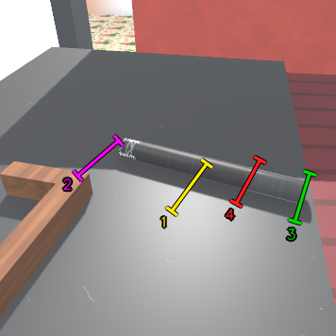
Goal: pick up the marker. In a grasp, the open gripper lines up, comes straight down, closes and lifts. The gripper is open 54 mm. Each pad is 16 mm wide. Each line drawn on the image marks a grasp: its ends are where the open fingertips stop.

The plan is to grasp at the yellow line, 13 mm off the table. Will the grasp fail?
Yes
